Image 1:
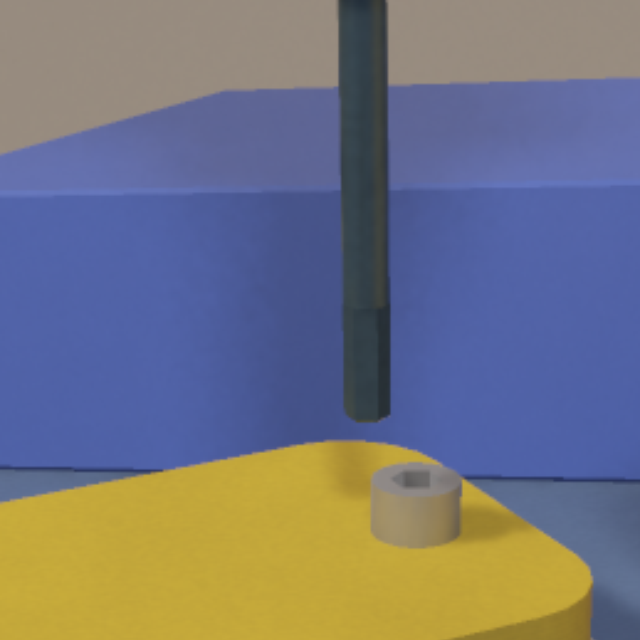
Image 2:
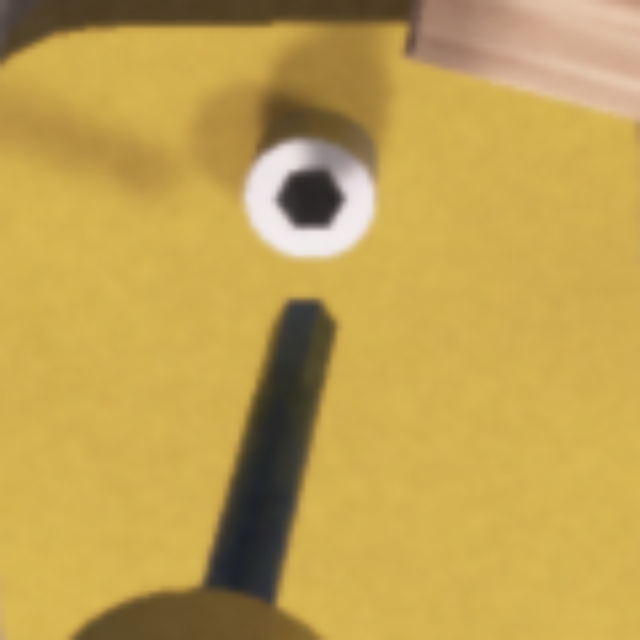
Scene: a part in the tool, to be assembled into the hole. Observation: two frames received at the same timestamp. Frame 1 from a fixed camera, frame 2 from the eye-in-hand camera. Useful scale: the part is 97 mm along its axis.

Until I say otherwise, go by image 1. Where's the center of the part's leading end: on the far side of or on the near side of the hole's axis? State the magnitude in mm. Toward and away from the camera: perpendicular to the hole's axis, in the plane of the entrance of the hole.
2.4 mm to the near side
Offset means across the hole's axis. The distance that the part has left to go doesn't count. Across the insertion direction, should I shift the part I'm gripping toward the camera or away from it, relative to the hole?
I should shift it away from the camera.
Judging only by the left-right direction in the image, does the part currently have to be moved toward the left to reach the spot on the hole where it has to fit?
No
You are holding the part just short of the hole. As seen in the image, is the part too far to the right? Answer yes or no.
No
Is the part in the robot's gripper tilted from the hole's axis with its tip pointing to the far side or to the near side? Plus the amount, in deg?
1° to the near side
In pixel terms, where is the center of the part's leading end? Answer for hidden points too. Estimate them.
(367, 416)
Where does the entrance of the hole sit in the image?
(416, 479)
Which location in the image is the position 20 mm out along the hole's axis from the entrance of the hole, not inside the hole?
(419, 255)
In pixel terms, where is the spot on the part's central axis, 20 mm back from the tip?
(364, 183)
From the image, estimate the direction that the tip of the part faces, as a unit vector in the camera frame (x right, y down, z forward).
[-0.01, 0.92, 0.38]
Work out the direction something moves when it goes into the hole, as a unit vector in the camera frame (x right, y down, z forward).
[-0.02, 0.91, 0.41]
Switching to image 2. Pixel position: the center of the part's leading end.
(305, 323)
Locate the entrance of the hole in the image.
(310, 199)
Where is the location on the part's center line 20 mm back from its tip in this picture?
(261, 502)
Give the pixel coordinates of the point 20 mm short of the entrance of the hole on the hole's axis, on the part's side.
(278, 358)
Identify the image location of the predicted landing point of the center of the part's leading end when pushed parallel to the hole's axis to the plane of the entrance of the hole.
(315, 271)
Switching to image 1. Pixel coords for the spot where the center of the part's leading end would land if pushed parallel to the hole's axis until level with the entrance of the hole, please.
(367, 489)
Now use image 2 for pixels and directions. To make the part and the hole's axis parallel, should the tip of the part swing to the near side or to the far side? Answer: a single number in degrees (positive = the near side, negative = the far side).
0
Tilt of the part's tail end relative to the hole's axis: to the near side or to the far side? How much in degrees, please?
0°
